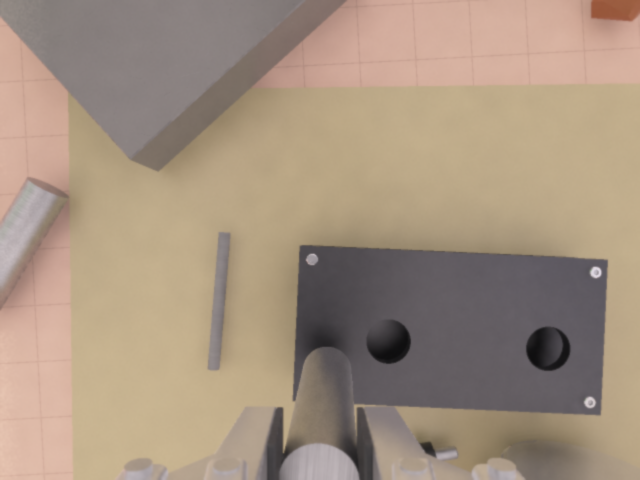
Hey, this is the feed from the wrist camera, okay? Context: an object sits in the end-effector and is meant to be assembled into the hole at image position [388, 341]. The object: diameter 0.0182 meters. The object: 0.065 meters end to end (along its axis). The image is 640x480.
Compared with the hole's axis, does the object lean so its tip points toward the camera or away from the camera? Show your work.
Tip at [327, 370]
50 mm back along its center line: [321, 444]
If it were straight, that would be at [330, 429]
The difference has a component of 11.5 px away from the camera
At about 3.86 px/mm, that's 11.5 / 3.86 = 3.0 mm
Its tail end leans asin(3.0 / 50) = 3° that way, so its tip points toward the camera
So: Toward
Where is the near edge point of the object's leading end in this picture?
[319, 347]
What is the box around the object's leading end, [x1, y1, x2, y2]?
[303, 346, 351, 393]
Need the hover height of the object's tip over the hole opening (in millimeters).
15.9 mm
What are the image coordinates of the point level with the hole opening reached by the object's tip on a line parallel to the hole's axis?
[326, 358]
